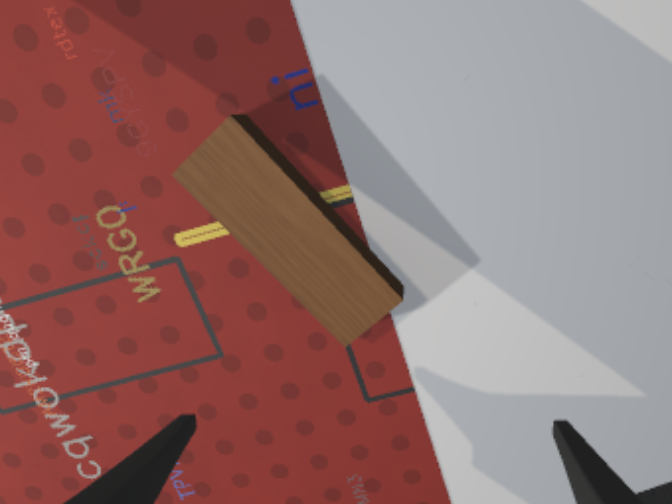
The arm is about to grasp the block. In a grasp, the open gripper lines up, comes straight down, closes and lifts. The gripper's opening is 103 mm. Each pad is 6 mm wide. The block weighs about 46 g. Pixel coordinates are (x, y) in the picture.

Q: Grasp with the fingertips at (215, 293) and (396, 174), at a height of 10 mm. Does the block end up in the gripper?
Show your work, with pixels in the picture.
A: Way in: clear.
The fingers overlap it by 10 mm from their tips.
Width at the pads: 37 mm
Once gripped, the pads press on it about 10° from head-on.
Weight: about 46 g
Center of mass: (297, 234), 2 mm horizontally from the middle of where it's gripped
The pads can hold that.
Answer: Yes
